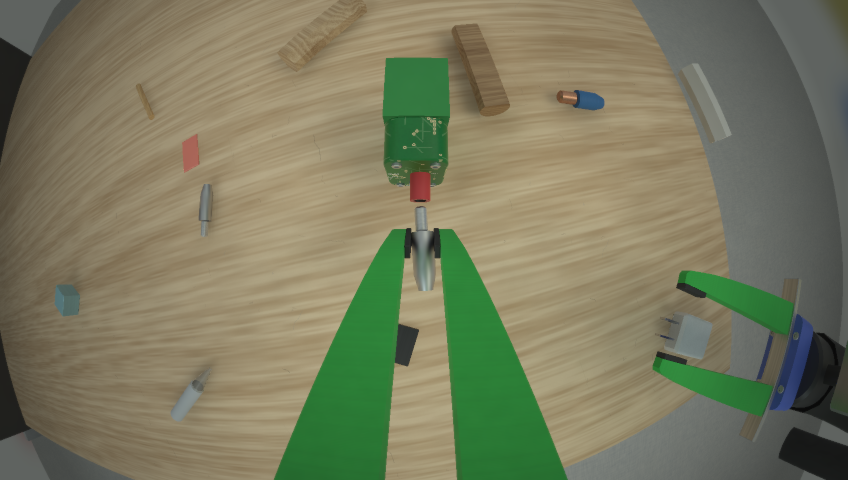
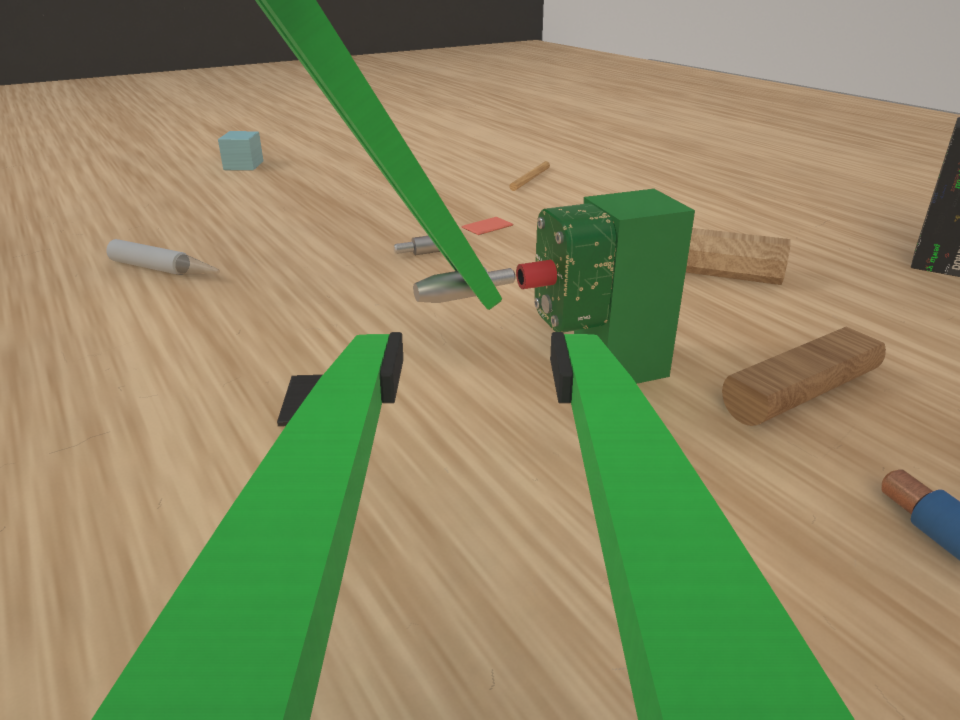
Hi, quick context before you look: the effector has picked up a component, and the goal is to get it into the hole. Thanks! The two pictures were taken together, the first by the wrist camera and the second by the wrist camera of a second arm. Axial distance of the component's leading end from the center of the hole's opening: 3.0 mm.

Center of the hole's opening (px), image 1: (420, 200)
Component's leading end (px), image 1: (420, 206)
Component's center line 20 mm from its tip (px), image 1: (423, 252)
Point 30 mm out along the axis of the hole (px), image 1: (420, 269)
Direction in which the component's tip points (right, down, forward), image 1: [-0.07, -1.00, 0.07]
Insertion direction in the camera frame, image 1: [0.00, -1.00, 0.07]
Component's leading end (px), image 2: (513, 275)
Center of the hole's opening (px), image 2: (520, 276)
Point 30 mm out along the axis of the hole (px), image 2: (439, 289)
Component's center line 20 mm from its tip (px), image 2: (460, 284)
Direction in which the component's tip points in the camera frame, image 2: [0.92, -0.20, 0.35]
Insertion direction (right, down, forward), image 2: [0.94, -0.17, 0.29]
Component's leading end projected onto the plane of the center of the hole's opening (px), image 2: (521, 274)
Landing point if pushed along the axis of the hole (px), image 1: (420, 200)
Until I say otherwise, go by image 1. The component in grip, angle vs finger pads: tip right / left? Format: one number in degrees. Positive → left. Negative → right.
4
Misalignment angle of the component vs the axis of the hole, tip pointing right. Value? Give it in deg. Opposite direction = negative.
-4
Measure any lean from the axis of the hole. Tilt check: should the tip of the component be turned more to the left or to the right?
right
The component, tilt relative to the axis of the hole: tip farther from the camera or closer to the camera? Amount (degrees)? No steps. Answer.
0°
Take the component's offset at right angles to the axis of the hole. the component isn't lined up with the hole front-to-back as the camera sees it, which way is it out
forward, toward the camera
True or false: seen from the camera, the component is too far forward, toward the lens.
True
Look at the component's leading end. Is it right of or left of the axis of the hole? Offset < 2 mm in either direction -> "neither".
neither
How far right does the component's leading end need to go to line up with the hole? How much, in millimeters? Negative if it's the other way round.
-0.1
